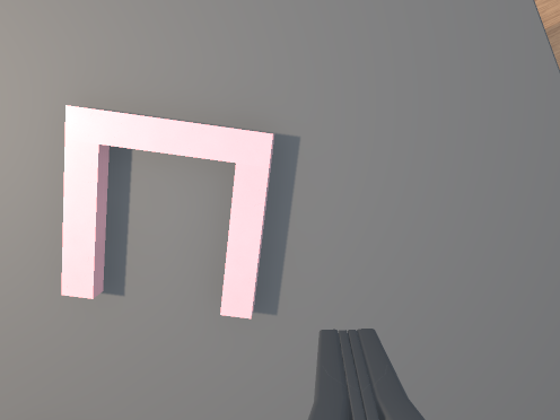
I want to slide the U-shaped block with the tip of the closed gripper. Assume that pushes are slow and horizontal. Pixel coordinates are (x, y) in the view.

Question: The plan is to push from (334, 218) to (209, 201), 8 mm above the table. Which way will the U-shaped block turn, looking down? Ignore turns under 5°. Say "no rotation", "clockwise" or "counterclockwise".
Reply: no rotation
